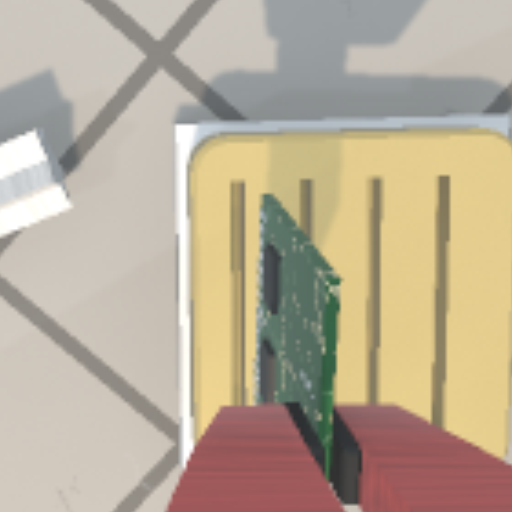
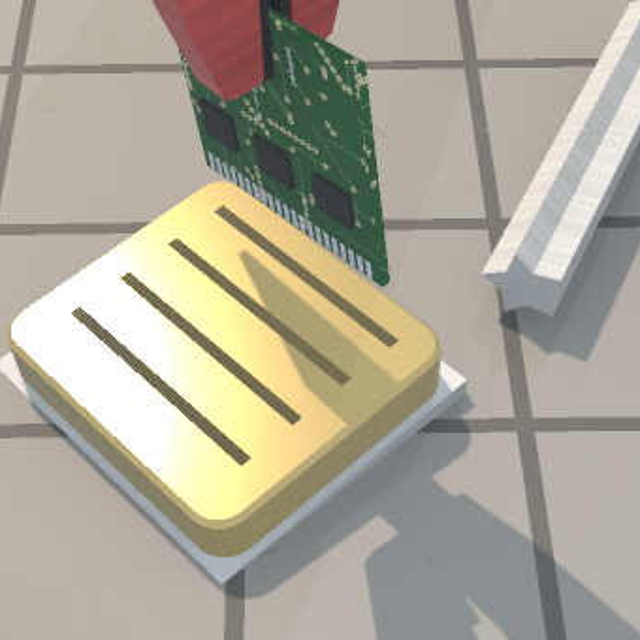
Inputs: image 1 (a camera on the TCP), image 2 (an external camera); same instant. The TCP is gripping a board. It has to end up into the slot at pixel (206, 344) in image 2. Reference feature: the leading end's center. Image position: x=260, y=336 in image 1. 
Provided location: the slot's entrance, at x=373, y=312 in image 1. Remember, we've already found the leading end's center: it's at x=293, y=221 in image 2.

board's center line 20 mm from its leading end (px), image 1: x=285, y=390
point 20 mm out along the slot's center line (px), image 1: x=407, y=345
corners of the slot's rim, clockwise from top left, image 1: x=368, y=177, x=381, y=176, x=378, y=442, x=364, y=442
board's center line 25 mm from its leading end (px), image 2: x=271, y=100
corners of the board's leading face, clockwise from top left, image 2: x=208, y=166, x=215, y=161, x=388, y=281, x=381, y=287
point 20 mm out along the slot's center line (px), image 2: x=193, y=266
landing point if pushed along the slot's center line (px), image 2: x=298, y=279
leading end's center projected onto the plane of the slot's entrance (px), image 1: x=247, y=313
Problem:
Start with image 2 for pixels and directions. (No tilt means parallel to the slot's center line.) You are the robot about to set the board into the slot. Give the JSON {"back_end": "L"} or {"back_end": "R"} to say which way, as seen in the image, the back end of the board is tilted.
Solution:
{"back_end": "L"}
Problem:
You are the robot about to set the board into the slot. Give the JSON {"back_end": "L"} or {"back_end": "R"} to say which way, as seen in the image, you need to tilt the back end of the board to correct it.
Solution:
{"back_end": "R"}
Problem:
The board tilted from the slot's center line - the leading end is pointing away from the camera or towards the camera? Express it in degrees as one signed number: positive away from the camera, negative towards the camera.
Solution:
-3.8
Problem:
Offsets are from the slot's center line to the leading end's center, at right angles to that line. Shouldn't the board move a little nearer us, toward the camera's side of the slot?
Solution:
Yes
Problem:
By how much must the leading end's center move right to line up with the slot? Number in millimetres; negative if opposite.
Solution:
-17.2
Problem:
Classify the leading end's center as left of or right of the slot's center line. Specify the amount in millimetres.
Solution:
right, 17.2 mm
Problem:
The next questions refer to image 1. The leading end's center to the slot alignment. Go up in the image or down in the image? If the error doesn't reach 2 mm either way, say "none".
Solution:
none
